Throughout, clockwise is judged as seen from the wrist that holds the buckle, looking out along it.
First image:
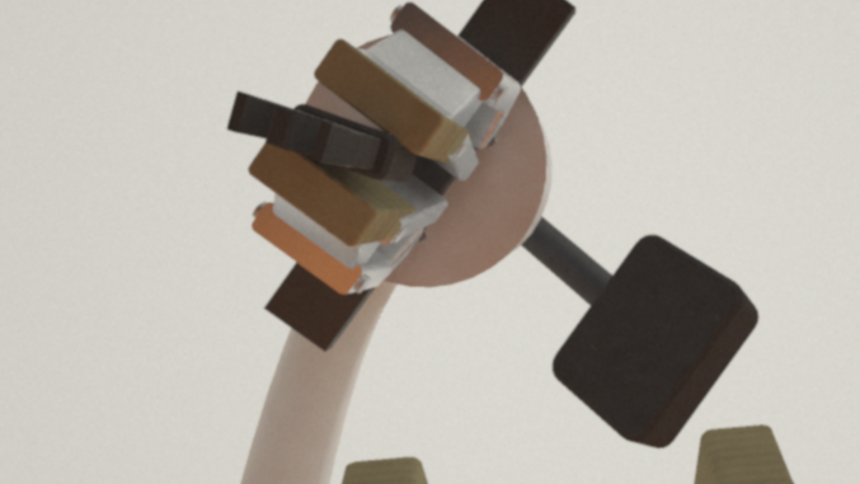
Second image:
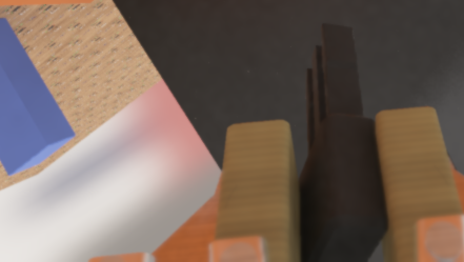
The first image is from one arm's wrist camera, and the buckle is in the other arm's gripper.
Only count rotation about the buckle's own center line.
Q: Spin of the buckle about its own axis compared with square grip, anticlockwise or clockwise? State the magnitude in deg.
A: Clockwise, 18°
